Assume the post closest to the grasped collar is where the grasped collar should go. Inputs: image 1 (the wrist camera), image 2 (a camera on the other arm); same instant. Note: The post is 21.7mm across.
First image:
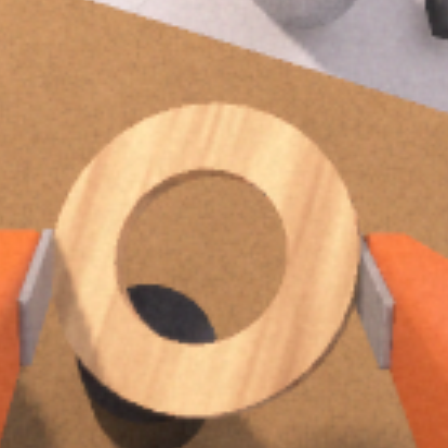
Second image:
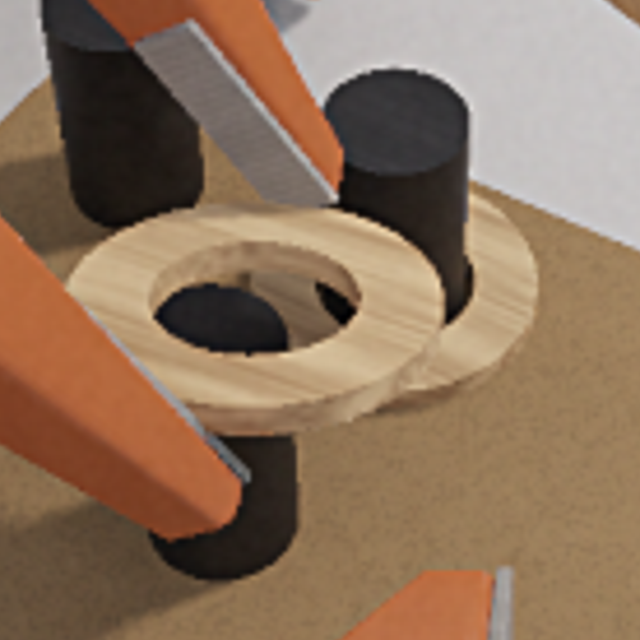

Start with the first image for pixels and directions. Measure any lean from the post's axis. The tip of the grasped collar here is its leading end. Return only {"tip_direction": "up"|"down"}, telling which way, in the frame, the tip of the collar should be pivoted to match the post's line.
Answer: {"tip_direction": "down"}
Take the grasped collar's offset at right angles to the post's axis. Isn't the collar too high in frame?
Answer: Yes
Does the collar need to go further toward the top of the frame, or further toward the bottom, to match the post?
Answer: Further toward the bottom
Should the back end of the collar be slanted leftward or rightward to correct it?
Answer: It should be slanted rightward.
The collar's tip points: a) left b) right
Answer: b
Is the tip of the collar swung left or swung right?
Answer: It's swung right.
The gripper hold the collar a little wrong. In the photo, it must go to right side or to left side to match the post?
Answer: Left side
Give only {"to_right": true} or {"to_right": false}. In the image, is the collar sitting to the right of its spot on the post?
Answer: {"to_right": true}
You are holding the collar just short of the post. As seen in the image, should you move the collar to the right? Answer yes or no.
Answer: No
